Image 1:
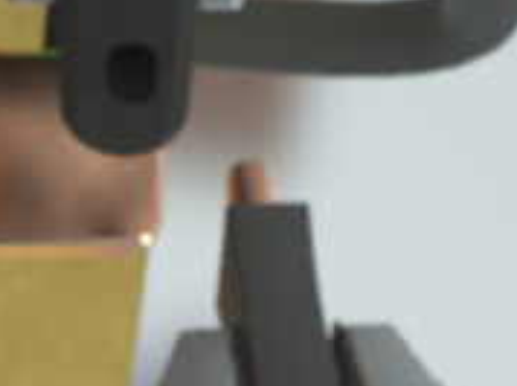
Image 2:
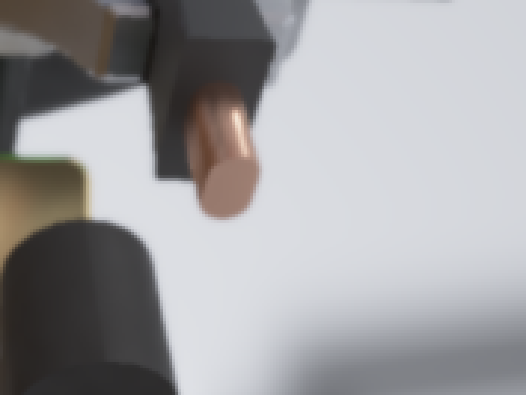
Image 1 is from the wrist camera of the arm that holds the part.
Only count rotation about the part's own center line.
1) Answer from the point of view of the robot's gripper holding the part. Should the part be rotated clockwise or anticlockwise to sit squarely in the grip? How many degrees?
3° anticlockwise

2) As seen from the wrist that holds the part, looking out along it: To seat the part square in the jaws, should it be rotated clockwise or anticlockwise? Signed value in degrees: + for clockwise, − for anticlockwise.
-3

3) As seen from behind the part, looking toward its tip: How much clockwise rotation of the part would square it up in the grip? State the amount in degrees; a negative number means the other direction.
-3
